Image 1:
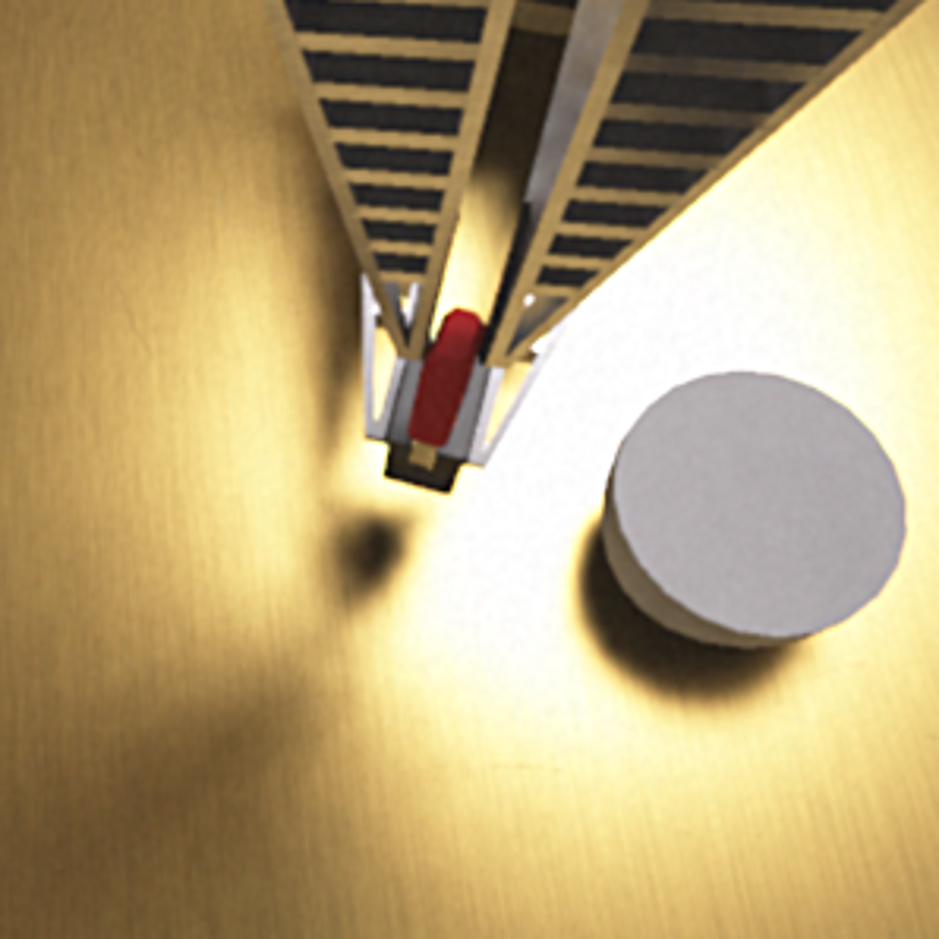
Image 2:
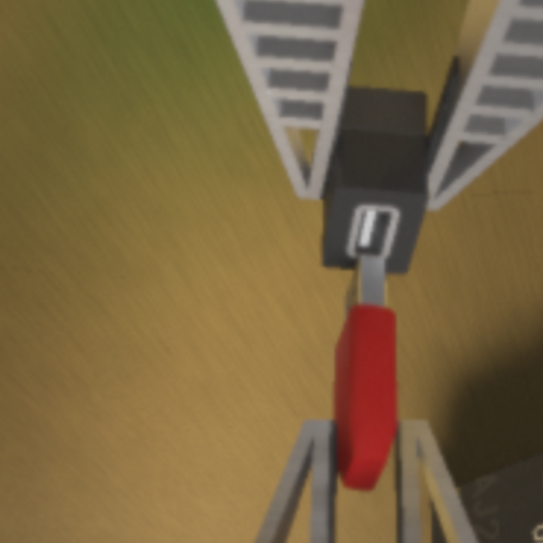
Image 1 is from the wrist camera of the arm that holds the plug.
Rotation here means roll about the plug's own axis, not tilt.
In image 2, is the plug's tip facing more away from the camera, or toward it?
Away
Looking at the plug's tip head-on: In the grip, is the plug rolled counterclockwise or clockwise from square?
Counterclockwise
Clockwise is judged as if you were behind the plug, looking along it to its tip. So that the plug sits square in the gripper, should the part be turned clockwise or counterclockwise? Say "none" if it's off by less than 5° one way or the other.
Counterclockwise
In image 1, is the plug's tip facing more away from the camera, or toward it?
Away
